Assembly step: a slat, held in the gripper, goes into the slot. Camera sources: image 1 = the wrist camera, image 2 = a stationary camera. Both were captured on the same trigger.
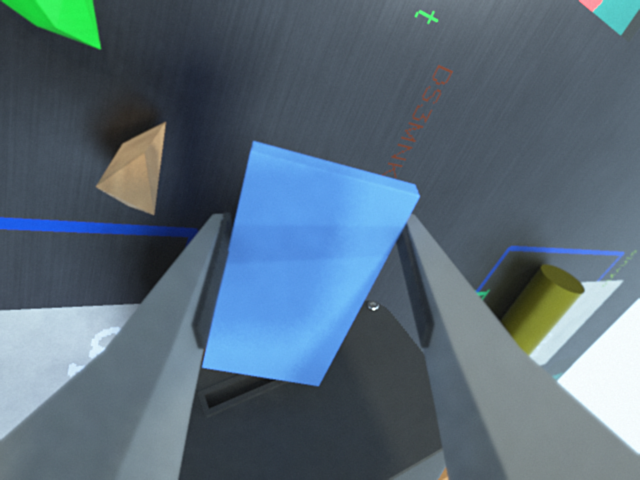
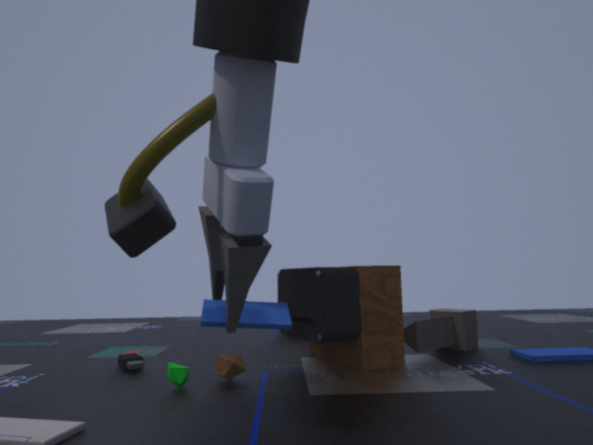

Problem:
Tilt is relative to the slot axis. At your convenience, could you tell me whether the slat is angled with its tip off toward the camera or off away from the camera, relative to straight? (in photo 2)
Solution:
Toward

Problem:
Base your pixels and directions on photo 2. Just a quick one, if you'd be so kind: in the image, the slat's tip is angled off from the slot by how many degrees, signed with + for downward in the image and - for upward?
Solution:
+6°

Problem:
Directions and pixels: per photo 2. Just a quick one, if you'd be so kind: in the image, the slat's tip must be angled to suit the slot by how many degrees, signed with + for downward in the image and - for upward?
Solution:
-6°

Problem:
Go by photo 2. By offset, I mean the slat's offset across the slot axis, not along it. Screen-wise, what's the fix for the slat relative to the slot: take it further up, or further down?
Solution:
Take it further down on the screen.
